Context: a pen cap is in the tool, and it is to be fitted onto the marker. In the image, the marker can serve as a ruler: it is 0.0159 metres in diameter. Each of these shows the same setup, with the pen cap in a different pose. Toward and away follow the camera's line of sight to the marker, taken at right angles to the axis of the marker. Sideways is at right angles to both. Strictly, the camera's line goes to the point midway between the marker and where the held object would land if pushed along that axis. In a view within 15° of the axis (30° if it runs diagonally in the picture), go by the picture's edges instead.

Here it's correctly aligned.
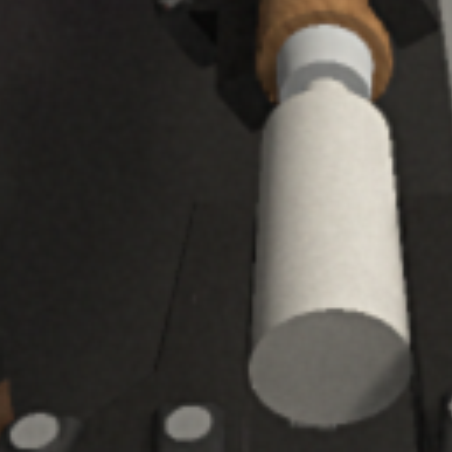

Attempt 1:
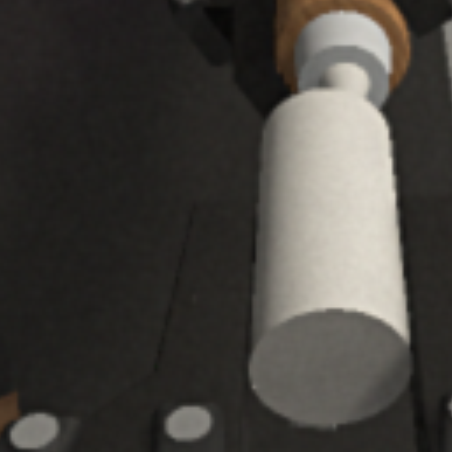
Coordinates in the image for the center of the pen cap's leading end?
(326, 141)
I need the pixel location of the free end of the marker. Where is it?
(345, 106)
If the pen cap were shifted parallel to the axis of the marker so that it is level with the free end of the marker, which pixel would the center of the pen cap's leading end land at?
(325, 121)
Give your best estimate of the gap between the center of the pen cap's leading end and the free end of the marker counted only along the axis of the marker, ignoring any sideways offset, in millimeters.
5.5 mm

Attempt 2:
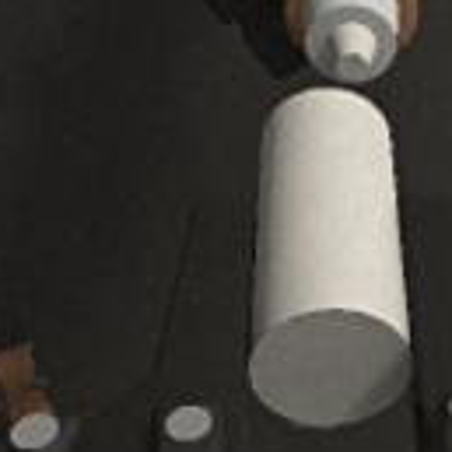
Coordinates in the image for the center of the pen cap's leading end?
(326, 141)
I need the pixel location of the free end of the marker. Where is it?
(352, 66)
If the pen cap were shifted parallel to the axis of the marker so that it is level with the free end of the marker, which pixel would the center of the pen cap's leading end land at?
(326, 102)
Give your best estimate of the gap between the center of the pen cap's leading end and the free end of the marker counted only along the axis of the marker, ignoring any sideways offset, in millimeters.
10.6 mm

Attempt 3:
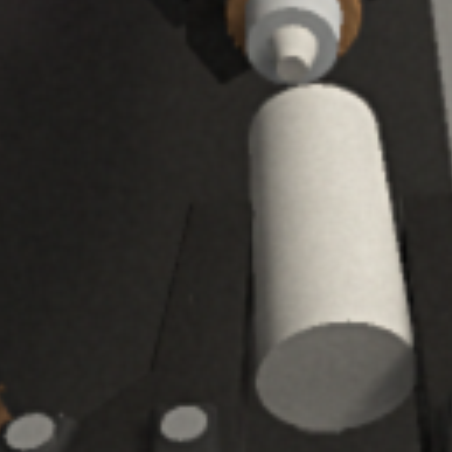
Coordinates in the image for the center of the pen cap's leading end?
(313, 135)
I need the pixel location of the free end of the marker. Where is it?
(292, 69)
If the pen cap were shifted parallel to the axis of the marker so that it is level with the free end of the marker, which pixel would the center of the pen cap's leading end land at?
(313, 96)
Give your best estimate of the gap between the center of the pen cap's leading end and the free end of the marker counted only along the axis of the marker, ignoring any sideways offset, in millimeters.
10.8 mm

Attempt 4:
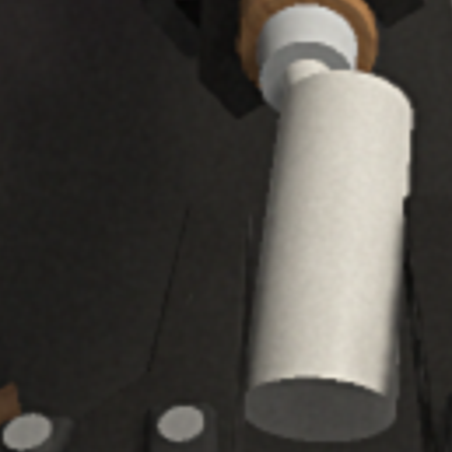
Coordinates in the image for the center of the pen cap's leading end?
(346, 110)
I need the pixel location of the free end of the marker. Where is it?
(307, 105)
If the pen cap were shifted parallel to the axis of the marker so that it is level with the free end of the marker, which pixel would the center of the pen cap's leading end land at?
(346, 98)
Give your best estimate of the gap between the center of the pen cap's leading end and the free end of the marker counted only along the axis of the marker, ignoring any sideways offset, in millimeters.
3.2 mm

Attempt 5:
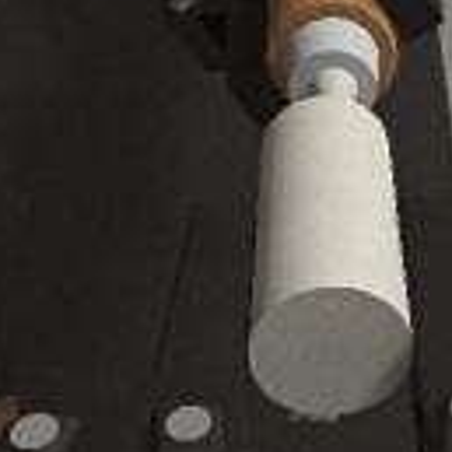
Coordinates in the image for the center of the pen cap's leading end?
(325, 151)
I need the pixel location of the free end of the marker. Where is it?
(333, 110)
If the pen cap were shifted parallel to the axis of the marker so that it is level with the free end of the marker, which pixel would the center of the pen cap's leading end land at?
(324, 117)
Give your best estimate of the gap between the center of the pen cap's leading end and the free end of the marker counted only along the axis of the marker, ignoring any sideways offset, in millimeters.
9.6 mm

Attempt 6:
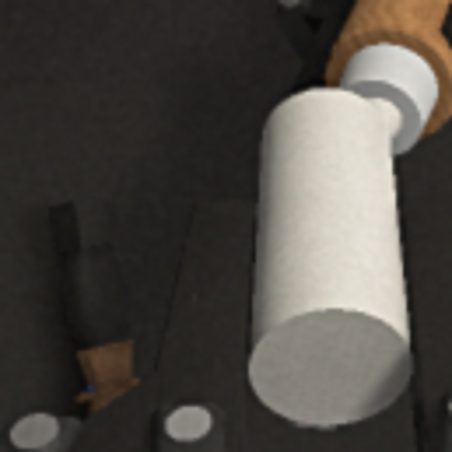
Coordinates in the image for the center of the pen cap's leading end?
(326, 141)
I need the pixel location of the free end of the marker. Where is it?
(367, 142)
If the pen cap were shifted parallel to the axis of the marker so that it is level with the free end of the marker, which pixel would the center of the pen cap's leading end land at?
(331, 130)
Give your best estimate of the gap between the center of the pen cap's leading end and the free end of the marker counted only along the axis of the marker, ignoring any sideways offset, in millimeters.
2.9 mm

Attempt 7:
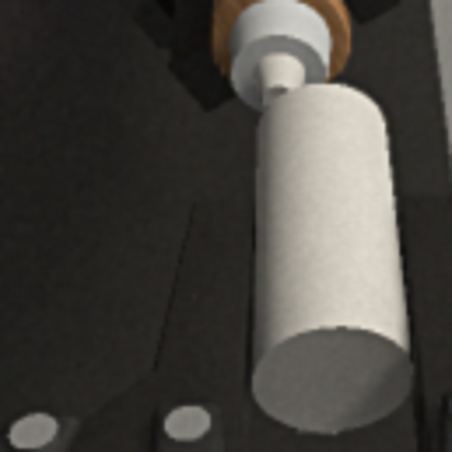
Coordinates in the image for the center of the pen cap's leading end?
(321, 133)
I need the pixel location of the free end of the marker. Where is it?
(278, 99)
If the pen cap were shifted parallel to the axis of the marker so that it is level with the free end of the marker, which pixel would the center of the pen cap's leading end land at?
(321, 126)
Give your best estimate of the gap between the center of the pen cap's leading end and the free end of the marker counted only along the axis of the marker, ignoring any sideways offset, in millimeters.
1.8 mm
